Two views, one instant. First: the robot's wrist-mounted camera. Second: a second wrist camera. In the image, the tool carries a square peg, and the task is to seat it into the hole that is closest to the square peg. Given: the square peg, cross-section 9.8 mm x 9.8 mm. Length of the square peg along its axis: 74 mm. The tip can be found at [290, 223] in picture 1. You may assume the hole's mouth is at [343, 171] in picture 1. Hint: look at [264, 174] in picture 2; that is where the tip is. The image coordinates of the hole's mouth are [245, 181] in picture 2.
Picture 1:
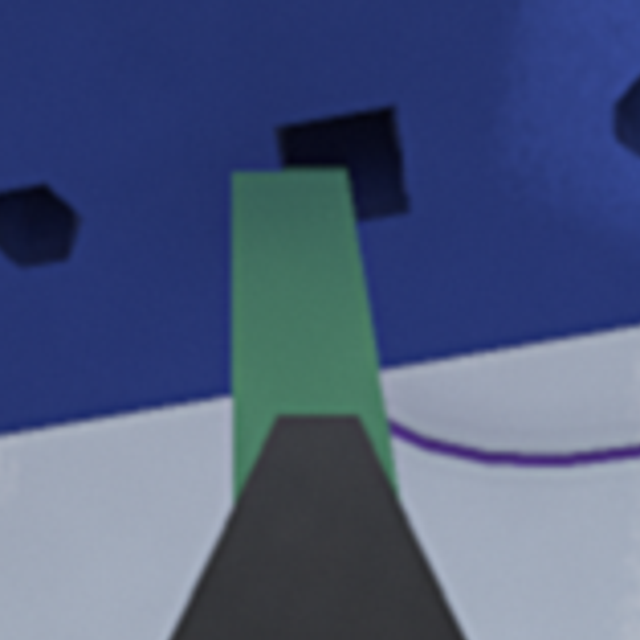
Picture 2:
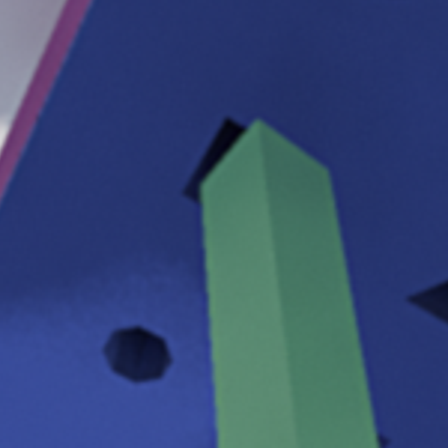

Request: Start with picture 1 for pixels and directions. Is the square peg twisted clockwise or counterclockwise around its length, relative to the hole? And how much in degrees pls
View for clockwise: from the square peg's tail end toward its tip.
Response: 9.1 deg clockwise

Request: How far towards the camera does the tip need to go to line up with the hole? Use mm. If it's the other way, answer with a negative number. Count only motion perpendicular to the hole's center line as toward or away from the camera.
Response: 0

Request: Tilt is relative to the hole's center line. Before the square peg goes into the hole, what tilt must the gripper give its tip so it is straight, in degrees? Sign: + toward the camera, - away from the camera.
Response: +9.7°

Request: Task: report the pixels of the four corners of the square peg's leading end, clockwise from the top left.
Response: [238, 176], [339, 173], [339, 268], [242, 271]

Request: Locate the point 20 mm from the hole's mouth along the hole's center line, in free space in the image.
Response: [363, 294]

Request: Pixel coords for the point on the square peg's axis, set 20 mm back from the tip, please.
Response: [297, 320]

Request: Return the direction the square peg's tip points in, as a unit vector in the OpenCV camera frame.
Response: [-0.04, -0.56, 0.83]

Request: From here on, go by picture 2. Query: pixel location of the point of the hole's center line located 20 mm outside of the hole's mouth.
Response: [229, 276]

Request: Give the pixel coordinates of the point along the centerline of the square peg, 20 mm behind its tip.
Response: [278, 292]

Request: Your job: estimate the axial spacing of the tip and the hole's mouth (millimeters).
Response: 7

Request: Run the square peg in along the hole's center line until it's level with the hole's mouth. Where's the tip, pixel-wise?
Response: [269, 143]

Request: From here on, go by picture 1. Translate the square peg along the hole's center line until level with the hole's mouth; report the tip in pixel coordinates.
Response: [285, 181]

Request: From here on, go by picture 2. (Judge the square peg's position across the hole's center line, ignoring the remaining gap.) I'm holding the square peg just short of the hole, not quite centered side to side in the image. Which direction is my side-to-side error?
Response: Rightward.

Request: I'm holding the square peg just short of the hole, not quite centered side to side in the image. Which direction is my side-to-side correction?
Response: Leftward.

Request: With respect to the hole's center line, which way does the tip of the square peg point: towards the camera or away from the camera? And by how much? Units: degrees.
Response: 3.7 deg towards

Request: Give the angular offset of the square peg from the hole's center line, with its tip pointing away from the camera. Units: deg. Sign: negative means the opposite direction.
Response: -3.7
